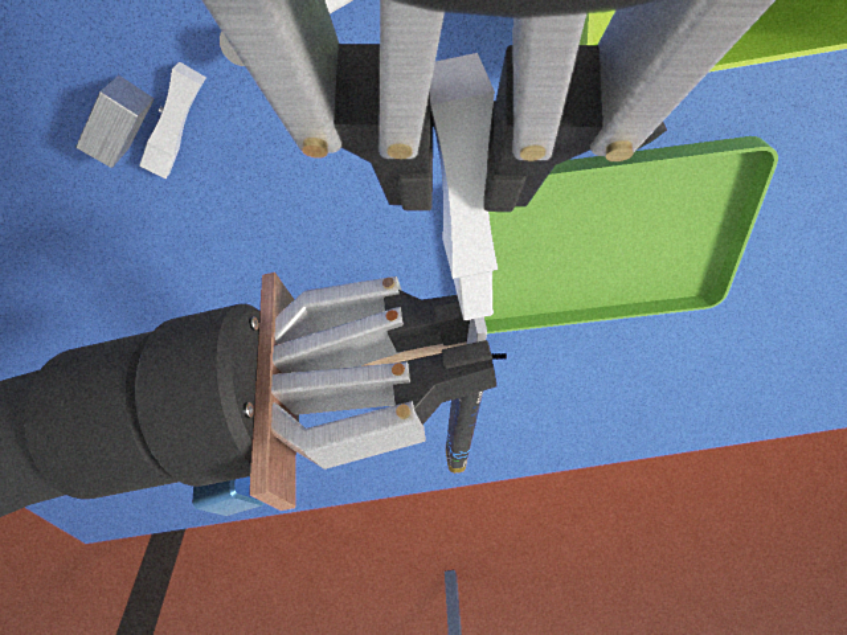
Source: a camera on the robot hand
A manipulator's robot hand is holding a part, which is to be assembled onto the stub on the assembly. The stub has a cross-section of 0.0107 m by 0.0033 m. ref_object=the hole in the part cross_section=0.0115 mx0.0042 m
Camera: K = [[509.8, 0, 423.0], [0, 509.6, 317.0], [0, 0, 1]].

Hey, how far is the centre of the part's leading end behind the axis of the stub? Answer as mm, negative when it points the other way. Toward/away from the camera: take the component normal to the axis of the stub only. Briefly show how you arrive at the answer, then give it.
Leading end at x=472, y=297, stub at x=479, y=319
Gap along the axis ≈ 14.8 mm
Pushed straight on, it lands at x=469, y=323
Its miss has a component of 5.4 px toward the viewer
Scale that way ≈ 2.48 px/mm
Offset = 5.4 / 2.48 = 2.2 mm
Final answer: -2.2
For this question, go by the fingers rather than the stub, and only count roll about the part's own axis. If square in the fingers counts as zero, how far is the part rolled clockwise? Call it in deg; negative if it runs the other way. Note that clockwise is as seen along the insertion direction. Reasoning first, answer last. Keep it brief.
Across its leading end, its midline runs from x=458, y=300 to x=487, y=294
Square in the fingers, that would run from x=458, y=298 to x=487, y=296
So it's rolled about 10° anticlockwise
Final answer: -10
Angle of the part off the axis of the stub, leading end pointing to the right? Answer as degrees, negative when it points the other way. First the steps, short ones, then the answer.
Leading end at x=472, y=297
50 mm back along its center line: x=462, y=164
If it were straight, that would be at x=491, y=169
The difference has a component of 29.9 px to the left
At about 4.35 px/mm, that's 29.9 / 4.35 = 6.9 mm
Its tail end leans asin(6.9 / 50) = 8° that way, so its leading end points to the right
Final answer: 8
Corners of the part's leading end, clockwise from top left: x=453, y=280, x=481, y=275, x=493, y=315, x=463, y=321
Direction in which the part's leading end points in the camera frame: [0.13, 0.59, 0.80]
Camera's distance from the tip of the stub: 17.2 cm
